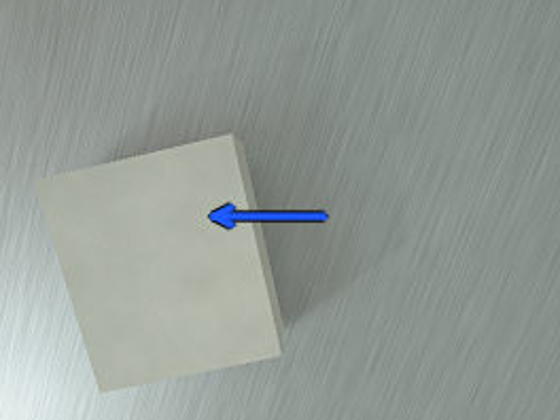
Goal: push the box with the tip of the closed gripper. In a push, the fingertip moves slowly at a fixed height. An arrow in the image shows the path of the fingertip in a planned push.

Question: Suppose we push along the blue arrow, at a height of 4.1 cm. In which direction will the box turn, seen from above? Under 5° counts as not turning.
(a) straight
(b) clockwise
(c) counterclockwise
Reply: c
